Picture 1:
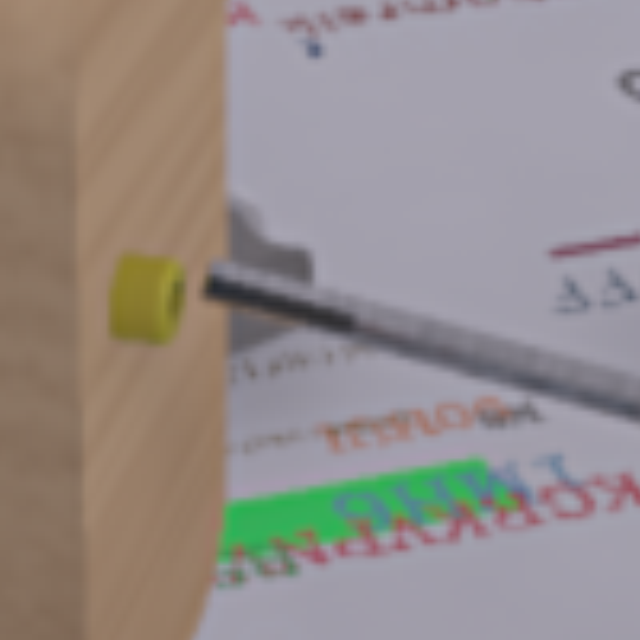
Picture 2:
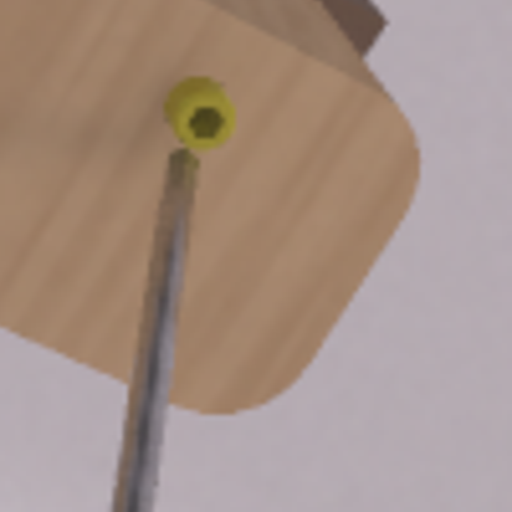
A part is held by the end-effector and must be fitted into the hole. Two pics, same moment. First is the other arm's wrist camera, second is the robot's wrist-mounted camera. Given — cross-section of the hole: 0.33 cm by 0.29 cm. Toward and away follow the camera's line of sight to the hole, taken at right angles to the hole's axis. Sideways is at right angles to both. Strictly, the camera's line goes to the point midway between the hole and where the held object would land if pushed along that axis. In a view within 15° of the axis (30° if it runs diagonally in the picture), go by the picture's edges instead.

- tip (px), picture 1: (204, 278)
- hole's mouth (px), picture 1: (175, 303)
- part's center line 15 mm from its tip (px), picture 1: (428, 341)
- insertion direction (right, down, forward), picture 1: [-0.94, -0.15, 0.30]
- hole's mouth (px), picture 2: (206, 122)
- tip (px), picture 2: (182, 162)
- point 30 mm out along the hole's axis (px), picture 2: (293, 265)
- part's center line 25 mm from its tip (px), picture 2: (165, 282)
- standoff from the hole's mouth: 1 mm
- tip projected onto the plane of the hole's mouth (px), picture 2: (180, 158)
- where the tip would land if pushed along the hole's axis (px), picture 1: (192, 277)

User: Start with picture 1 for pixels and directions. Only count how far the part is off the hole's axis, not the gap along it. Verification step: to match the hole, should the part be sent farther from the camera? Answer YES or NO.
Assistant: NO

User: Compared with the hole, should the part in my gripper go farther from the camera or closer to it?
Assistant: It should go closer to the camera.

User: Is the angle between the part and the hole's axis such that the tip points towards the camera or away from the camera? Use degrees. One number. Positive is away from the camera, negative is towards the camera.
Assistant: -14

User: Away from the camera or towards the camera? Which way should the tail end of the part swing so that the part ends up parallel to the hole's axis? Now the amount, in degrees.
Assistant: 14° towards

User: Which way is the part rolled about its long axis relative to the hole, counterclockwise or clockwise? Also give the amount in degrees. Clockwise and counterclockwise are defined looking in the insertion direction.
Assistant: Hard to tell from this view: probably between 3° counterclockwise and 38° counterclockwise. A closer look or another angle would help.

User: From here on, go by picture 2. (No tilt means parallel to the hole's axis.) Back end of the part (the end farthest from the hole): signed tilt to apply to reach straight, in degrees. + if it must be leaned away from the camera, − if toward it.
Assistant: 8°

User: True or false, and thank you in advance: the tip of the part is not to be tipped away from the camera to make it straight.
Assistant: True

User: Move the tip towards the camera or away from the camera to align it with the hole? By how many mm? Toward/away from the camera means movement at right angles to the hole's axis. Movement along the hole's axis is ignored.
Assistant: 2 mm towards

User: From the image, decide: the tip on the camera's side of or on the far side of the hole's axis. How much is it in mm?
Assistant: 2 mm to the far side
